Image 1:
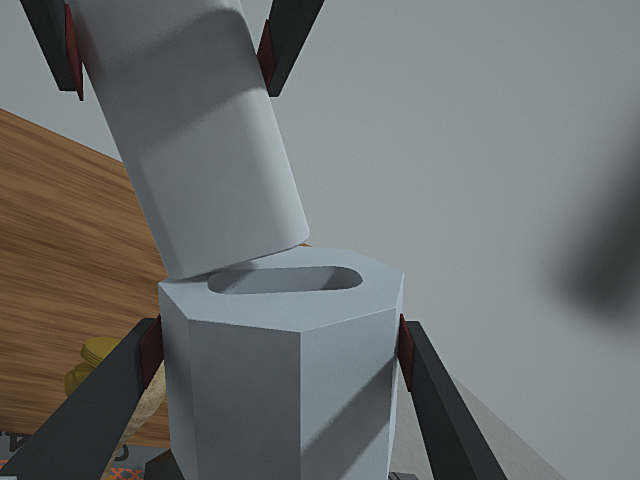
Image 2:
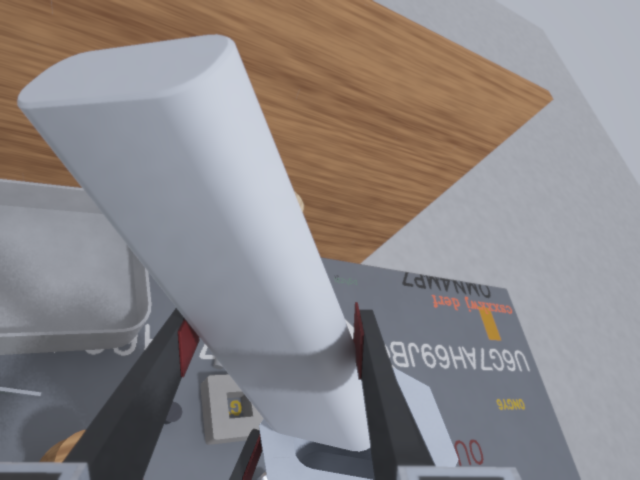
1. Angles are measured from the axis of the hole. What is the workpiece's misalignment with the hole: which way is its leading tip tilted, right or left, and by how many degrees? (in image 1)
Right, 17 degrees
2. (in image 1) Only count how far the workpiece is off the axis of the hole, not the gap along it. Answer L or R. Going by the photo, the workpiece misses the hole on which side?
L
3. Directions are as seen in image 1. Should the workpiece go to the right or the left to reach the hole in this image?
The right
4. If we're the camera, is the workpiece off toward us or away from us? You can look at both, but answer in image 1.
away from us
